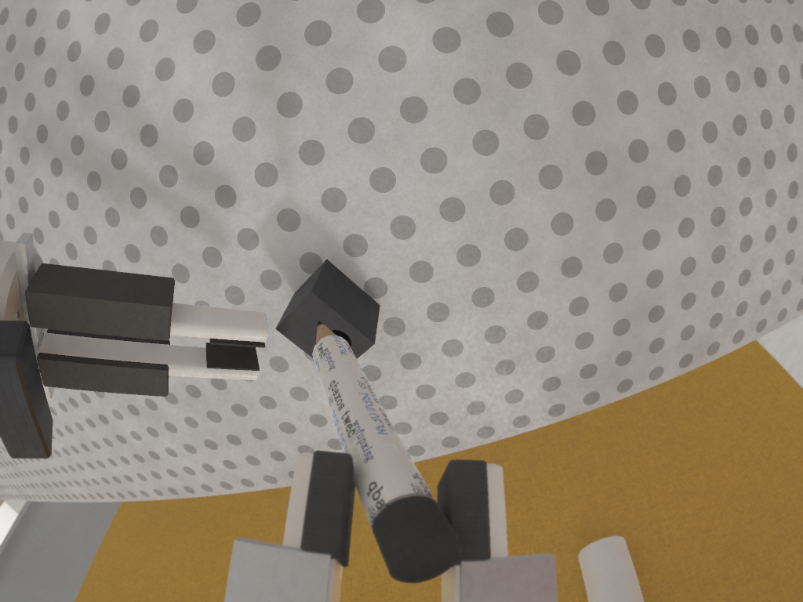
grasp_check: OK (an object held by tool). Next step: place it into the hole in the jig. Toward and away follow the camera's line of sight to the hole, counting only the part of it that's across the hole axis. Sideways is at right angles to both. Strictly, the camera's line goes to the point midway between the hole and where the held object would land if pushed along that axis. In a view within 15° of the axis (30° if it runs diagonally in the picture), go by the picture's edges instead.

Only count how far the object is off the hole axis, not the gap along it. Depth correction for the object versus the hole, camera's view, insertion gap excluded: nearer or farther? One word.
farther
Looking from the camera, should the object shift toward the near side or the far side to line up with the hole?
Far side
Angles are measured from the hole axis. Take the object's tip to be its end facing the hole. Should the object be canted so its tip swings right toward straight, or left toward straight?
Right
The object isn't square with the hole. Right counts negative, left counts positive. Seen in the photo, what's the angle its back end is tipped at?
-16°
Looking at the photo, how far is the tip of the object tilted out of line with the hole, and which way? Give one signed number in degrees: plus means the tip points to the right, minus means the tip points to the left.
-16°
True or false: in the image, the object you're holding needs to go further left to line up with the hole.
False
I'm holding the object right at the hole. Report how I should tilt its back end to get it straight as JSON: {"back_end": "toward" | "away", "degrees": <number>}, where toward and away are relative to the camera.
{"back_end": "away", "degrees": 16}
